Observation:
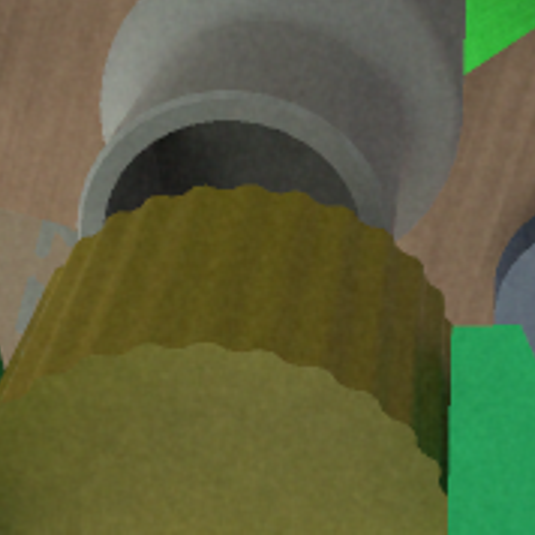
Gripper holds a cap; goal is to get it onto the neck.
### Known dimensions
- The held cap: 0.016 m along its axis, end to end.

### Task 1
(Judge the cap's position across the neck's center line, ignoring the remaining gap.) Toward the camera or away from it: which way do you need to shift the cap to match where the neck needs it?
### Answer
Toward
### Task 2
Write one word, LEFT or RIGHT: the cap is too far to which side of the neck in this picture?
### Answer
RIGHT
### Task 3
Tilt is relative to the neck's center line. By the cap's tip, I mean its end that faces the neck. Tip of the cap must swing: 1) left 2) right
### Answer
2
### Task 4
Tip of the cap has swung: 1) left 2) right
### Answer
1
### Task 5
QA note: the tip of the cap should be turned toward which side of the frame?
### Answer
Right
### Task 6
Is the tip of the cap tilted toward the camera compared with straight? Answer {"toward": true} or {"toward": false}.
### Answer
{"toward": true}
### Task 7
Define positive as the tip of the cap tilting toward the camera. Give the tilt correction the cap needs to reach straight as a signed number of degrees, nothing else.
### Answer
-7.9
